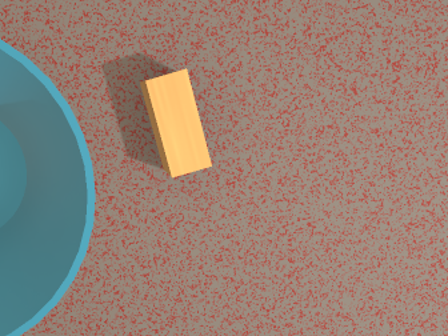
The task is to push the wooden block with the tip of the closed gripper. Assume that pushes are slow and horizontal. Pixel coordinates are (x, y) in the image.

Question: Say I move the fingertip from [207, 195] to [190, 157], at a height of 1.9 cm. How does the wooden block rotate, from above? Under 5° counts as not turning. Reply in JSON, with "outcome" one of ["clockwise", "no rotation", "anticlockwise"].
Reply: {"outcome": "no rotation"}
